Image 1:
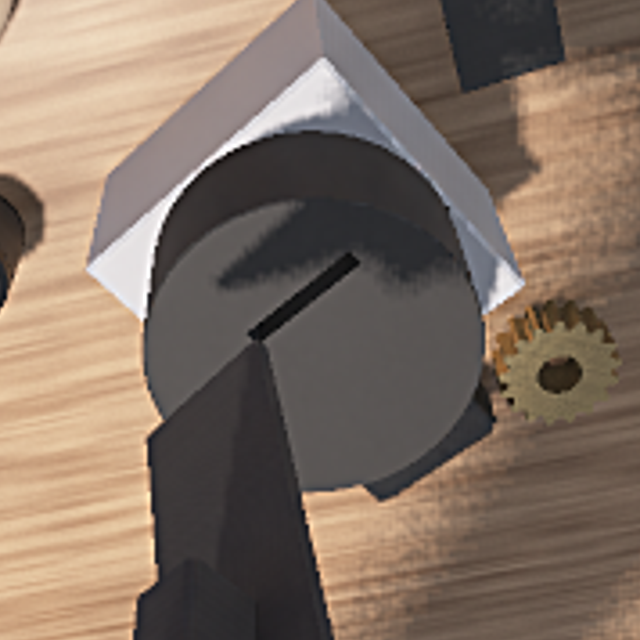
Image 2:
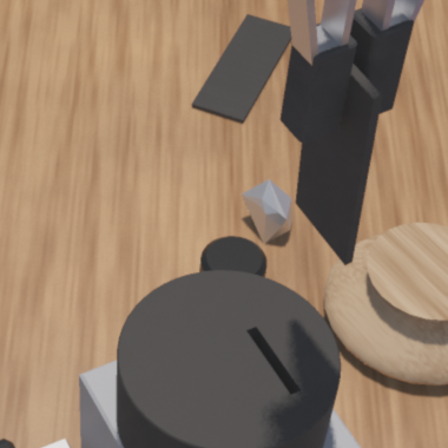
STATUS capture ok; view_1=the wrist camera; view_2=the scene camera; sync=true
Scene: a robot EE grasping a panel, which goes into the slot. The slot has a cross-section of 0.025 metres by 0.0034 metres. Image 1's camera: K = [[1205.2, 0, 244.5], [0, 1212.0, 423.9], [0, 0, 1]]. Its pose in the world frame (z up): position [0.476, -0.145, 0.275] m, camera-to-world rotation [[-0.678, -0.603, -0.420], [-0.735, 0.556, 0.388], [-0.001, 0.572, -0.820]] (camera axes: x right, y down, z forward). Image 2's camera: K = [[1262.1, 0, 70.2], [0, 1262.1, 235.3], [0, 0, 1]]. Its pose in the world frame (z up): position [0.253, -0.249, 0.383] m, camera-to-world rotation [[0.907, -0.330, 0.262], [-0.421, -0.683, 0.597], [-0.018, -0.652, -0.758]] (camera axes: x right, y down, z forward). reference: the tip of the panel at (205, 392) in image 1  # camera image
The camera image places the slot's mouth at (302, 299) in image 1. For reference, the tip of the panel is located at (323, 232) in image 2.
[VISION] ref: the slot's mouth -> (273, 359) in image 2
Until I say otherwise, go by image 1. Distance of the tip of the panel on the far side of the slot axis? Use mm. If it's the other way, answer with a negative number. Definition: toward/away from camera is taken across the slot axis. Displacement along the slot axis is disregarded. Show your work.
Image 1: tip at (205, 392), slot at (302, 299)
Image 2: tip at (323, 232), slot at (273, 359)
Let g be the gap along the axis, d the offset away from image 1's camera, and s the offset to the right in image 1
s ≈ -16.5 mm
In image 1 it looks 12.8 mm out along the axis: 0.49 g + 0.87 d + 0.07 s = 12.8
In image 2 it looks 36.6 mm out along the axis: 0.59 g + 0.04 d - 0.81 s = 36.6
Solving: g = 39.8 mm, d = -6.4 mm
Answer: -6.4
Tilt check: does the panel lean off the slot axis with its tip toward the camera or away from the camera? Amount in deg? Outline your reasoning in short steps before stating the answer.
If it were straight, the panel would be seen about 33° from end-on
It's seen about 35° from end-on
Its rear end leans 35 - 33 = 2° away from the camera, so its tip points toward the camera
Answer: 2 degrees toward
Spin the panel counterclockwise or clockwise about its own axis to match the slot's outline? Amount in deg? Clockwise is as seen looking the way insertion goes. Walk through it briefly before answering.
Across its tip, its midline runs from (151, 440) to (261, 341)
Matched to the slot, that would run from (149, 438) to (263, 343)
So it's rolled about 2° counterclockwise
Answer: 2 degrees clockwise
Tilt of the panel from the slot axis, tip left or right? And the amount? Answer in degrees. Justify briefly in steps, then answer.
Tip at (205, 392)
30 mm back along its center line: (224, 522)
If it were straight, that would be at (199, 517)
The difference has a component of 25.1 px right
At about 7.55 px/mm, that's 25.1 / 7.55 = 3.3 mm
Its rear end leans asin(3.3 / 30) = 6° that way, so its tip points left
Answer: 6 degrees left
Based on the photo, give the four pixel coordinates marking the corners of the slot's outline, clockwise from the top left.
(246, 333), (349, 250), (361, 263), (258, 344)
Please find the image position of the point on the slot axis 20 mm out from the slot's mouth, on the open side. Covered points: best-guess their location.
(307, 356)
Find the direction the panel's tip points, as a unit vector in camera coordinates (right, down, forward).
[-0.11, -0.59, 0.80]
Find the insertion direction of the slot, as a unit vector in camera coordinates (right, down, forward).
[0.00, -0.57, 0.82]
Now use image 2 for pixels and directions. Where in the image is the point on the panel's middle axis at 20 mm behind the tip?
(329, 188)
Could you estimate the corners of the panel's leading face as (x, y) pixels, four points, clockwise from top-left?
(295, 203), (302, 200), (352, 262), (344, 266)
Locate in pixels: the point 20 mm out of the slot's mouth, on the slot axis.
(280, 318)
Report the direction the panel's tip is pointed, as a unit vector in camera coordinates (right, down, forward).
[0.08, 0.57, 0.82]
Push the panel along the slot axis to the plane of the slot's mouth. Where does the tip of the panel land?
(305, 320)
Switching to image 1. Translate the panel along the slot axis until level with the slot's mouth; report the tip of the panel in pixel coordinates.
(211, 268)
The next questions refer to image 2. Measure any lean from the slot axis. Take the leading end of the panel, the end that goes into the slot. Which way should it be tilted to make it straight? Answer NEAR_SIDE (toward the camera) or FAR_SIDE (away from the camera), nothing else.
NEAR_SIDE
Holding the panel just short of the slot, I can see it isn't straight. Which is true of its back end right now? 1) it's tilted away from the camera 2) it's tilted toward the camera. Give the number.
2
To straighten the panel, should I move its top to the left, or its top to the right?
Top to the right
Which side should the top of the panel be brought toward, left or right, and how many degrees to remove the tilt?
Right, 2°
